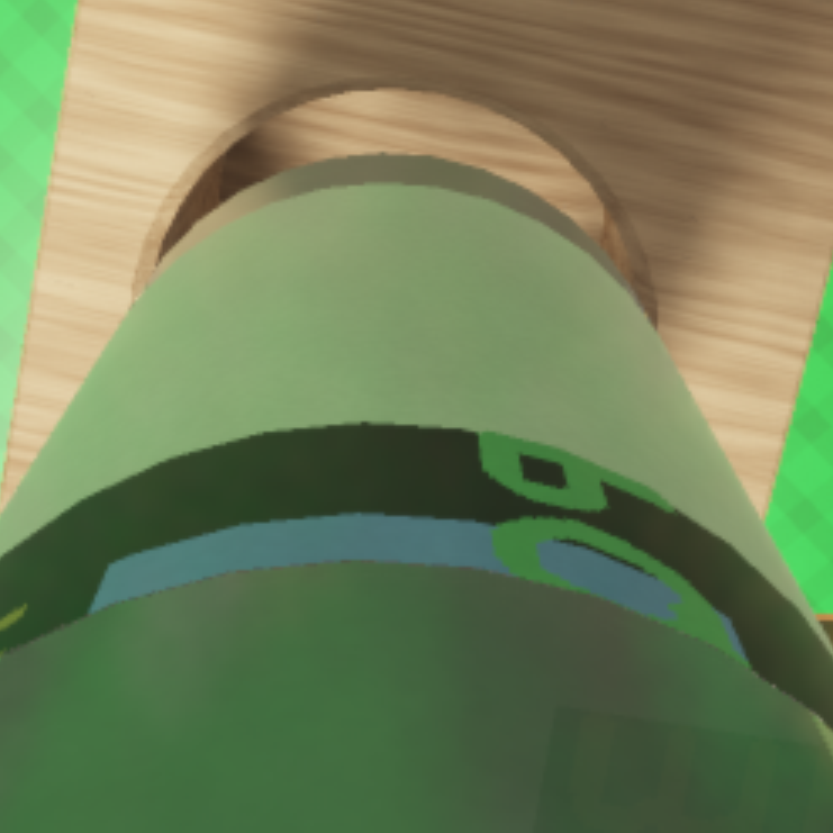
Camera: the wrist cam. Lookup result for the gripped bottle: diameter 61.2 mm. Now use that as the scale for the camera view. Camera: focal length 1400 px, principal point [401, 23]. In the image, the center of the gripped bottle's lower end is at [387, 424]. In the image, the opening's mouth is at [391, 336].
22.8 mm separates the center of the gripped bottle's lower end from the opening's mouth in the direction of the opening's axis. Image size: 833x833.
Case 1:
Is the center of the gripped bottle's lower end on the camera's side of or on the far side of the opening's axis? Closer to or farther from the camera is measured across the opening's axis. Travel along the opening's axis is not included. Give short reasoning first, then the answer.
Leading end at [387, 424], opening at [391, 336]
Gap along the axis ≈ 22.8 mm
Pushed straight in, it lands at [398, 343]
Its miss has a component of 5.8 px away from the camera
Scale that way ≈ 7.57 px/mm
Offset = 5.8 / 7.57 = 0.8 mm
Answer: far side
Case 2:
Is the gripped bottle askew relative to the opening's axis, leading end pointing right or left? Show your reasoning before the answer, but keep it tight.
Leading end at [387, 424]
50 mm back along its center line: [380, 689]
If it were straight, that would be at [347, 723]
The difference has a component of 28.1 px right
At about 13.53 px/mm, that's 28.1 / 13.53 = 2.1 mm
Its back end leans asin(2.1 / 50) = 2° that way, so its leading end points left
Answer: left
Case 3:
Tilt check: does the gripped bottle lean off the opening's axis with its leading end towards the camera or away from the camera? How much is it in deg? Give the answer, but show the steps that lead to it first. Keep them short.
Leading end at [387, 424]
50 mm back along its center line: [380, 689]
If it were straight, that would be at [347, 723]
The difference has a component of 38.1 px towards the camera
At about 12.23 px/mm, that's 38.1 / 12.23 = 3.1 mm
Its back end leans asin(3.1 / 50) = 4° that way, so its leading end points away from the camera
Answer: away, 4 degrees
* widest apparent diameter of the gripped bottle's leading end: 522 px
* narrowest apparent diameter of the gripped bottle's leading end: 499 px
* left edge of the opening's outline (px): [146, 300]
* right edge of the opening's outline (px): [638, 372]
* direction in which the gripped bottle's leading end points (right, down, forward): [0.00, -0.11, 0.99]
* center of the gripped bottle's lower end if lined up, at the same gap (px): [379, 416]
